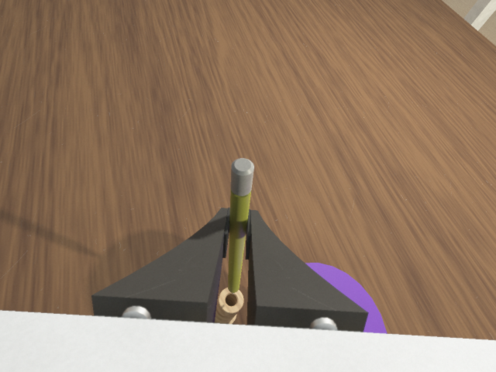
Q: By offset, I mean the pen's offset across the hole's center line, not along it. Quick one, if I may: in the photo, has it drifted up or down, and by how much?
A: Up, 1.9 mm
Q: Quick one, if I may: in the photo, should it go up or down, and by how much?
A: Down, 1.9 mm
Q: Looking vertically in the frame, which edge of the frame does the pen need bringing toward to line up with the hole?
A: The bottom edge
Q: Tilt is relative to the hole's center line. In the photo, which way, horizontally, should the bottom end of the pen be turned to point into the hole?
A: Left
